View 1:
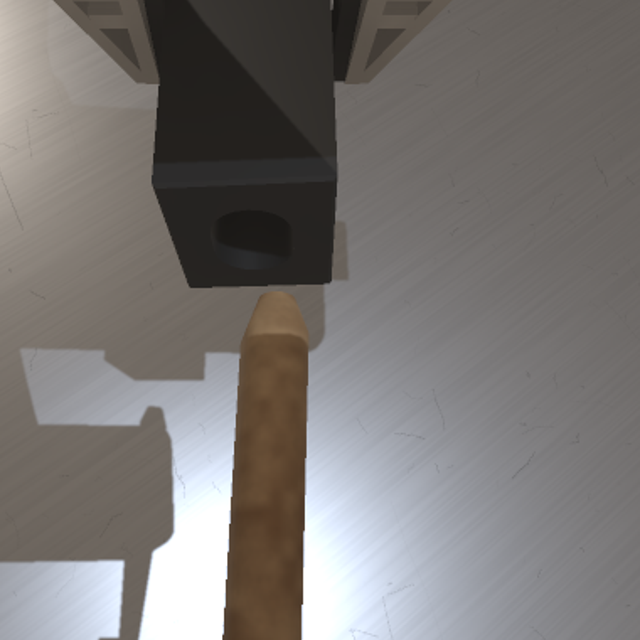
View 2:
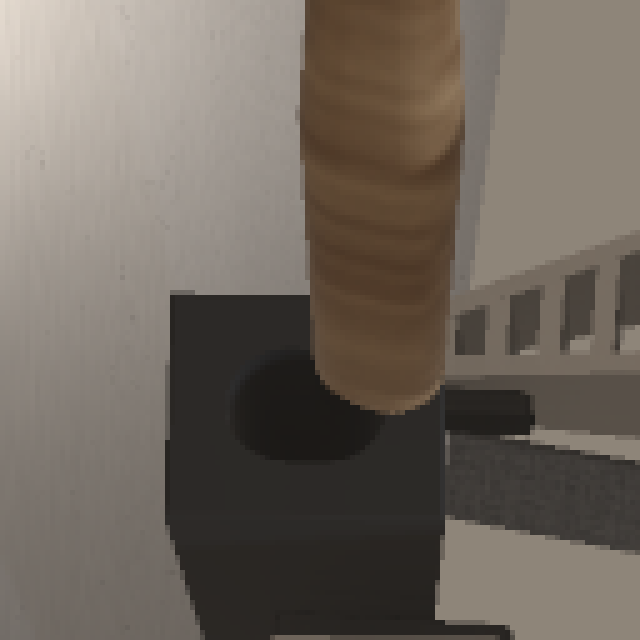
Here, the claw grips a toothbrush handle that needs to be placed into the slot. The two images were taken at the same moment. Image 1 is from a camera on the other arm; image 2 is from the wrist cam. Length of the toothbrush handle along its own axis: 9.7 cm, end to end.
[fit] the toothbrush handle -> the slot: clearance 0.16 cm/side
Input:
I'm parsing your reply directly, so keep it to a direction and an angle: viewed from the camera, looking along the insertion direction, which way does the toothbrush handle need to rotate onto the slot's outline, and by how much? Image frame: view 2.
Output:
counterclockwise 15°
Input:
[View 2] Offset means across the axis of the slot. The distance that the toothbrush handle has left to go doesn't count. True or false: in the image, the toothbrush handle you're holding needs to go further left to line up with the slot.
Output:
True
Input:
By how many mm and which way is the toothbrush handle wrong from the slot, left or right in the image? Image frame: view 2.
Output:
5.6 mm right
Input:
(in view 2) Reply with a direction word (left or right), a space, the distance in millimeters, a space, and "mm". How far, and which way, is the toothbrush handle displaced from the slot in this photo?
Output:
right 5.6 mm
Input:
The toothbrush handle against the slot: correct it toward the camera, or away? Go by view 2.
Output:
away
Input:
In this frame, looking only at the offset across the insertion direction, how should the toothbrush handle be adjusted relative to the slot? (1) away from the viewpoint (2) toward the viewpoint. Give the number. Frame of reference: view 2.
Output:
1
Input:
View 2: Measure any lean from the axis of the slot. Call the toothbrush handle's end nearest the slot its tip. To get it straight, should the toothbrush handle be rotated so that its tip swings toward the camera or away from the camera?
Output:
Away from the camera
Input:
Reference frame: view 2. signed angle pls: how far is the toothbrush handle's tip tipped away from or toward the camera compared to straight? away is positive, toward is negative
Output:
-2°
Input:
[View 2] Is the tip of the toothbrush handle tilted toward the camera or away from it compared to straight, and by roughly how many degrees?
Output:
Toward the camera, 2°
